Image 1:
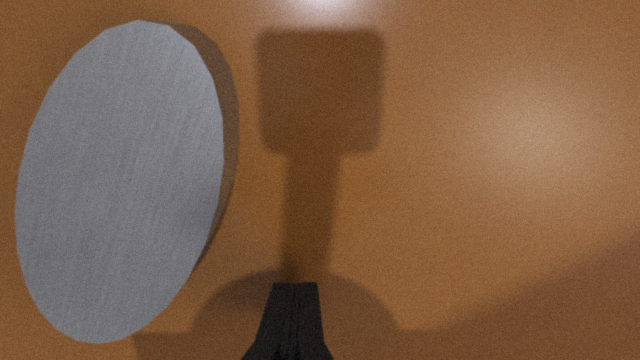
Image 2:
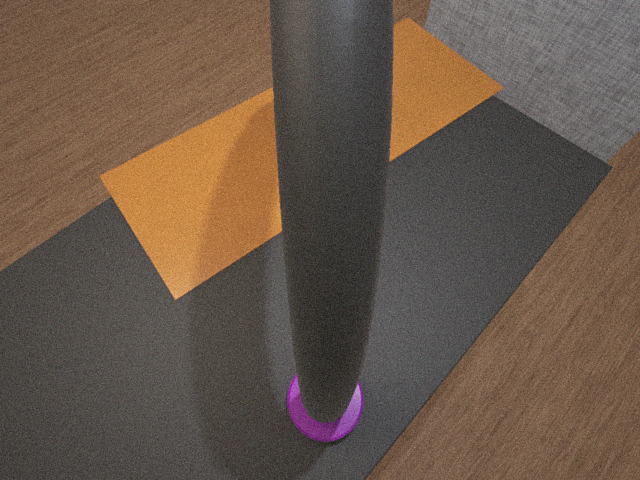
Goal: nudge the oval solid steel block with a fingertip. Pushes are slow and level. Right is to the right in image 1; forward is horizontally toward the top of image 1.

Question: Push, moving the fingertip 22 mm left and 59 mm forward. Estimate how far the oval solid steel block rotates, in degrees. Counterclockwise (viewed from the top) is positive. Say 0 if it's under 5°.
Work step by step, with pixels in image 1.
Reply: The push goes from (296, 310) to (209, 134).
In image 1, it goes mostly up.
The center of mass is at (132, 194).
The push's line passes right of the center of mass.
Pushing up, right of the center of mass, turns it counterclockwise.
Answer: 21

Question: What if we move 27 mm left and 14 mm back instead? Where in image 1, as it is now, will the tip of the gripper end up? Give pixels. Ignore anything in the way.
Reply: (219, 342)
